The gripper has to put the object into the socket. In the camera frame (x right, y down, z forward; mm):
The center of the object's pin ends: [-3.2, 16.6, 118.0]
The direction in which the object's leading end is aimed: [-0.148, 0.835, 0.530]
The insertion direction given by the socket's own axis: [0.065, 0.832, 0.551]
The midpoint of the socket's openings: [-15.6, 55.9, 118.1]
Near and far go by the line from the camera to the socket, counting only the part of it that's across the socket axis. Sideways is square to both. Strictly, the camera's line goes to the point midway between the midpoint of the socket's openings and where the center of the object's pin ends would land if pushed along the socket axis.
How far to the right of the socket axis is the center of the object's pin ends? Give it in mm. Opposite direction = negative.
18.5
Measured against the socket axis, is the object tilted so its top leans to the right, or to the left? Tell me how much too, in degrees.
Right, 12.2°
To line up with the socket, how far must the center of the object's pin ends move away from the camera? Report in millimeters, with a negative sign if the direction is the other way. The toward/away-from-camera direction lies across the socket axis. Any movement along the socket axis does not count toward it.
-18.4
